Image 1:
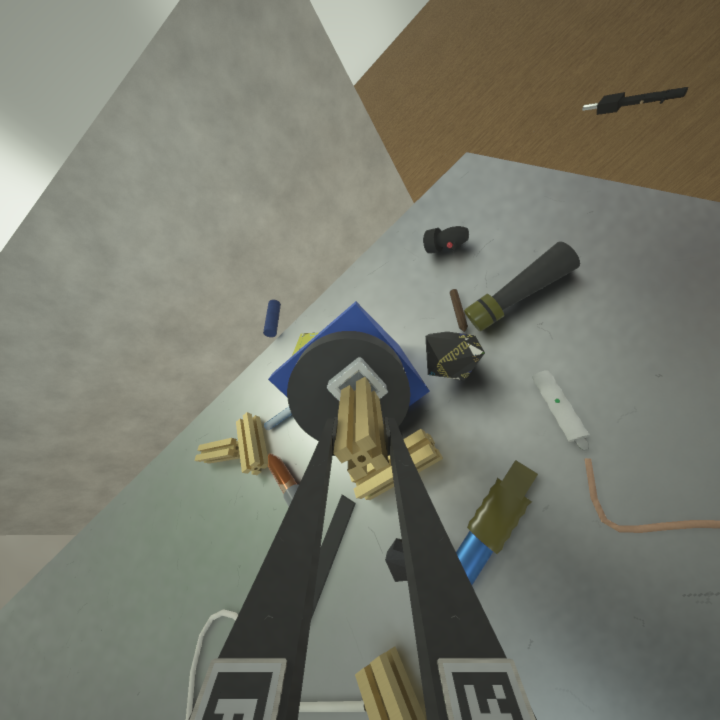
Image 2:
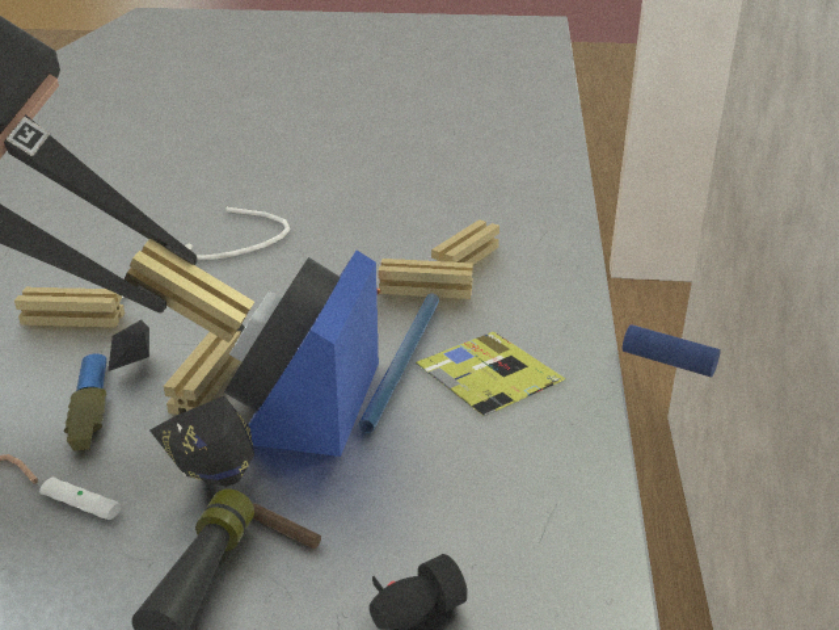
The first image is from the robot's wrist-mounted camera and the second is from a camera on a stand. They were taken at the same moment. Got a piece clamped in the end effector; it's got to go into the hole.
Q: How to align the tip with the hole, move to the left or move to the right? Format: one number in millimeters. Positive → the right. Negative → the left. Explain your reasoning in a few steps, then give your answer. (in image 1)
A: Tip at [360, 394], hole at [357, 389]
Gap along the axis ≈ 3.7 mm
Pushed straight in, it lands at [360, 391]
Its miss has a component of 2.9 px to the right
Scale that way ≈ 1.37 px/mm
Offset = 2.9 / 1.37 = 2.1 mm
Answer: -2.1
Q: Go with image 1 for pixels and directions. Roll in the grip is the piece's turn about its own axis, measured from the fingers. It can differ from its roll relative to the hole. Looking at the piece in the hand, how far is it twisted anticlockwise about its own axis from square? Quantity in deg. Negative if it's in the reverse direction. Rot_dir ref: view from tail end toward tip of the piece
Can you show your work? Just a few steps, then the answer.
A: Across its tip, its midline runs from [348, 400] to [372, 387]
Square in the fingers, that would run from [346, 394] to [374, 393]
So it's rolled about 31° anticlockwise
Answer: 31
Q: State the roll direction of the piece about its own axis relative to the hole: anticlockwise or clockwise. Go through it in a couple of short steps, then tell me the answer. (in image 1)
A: Across its tip, its midline runs from [348, 400] to [372, 387]
Matched to the hole, that would run from [349, 402] to [371, 385]
So it's rolled about 9° clockwise
Answer: Clockwise
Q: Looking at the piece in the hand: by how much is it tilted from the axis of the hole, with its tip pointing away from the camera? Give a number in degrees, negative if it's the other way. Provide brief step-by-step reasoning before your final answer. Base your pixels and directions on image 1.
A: Tip at [360, 394]
50 mm back along its center line: [361, 435]
If it were straight, that would be at [360, 435]
The difference has a component of 0.3 px nearer to the camera
At about 1.52 px/mm, that's 0.3 / 1.52 = 0.2 mm
Its tail end leans asin(0.2 / 50) = 0° that way
Answer: 0
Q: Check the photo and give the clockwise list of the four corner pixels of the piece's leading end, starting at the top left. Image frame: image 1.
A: [341, 389], [365, 376], [379, 398], [355, 410]
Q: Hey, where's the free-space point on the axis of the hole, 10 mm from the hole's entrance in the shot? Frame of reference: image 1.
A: [357, 396]
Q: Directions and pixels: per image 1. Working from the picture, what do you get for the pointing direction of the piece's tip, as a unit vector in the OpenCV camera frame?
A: [-0.01, -0.35, 0.94]
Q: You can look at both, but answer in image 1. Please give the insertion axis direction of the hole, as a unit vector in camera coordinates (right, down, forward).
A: [0.00, -0.35, 0.94]
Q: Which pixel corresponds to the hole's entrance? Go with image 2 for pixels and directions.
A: [249, 322]
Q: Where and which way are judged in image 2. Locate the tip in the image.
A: [241, 322]
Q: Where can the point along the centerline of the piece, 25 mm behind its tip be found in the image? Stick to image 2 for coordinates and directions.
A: [204, 300]
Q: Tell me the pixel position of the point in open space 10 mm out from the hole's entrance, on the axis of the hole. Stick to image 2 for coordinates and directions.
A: [234, 313]
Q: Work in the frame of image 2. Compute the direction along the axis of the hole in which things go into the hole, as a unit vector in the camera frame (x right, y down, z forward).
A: [0.84, 0.53, 0.12]
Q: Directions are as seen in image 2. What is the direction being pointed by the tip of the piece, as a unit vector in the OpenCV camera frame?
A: [0.84, 0.52, 0.12]
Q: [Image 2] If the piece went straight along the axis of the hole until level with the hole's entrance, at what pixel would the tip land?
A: [247, 325]
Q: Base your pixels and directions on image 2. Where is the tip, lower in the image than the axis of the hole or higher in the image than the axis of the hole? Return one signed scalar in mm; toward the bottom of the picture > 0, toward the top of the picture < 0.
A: 2.4
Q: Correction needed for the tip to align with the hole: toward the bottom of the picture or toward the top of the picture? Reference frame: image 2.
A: Up
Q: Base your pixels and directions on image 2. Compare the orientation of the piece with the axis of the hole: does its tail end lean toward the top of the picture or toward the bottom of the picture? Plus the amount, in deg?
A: 0°
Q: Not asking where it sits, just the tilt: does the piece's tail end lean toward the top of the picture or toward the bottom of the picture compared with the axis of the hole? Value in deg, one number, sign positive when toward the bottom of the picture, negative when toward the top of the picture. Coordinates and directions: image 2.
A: 0
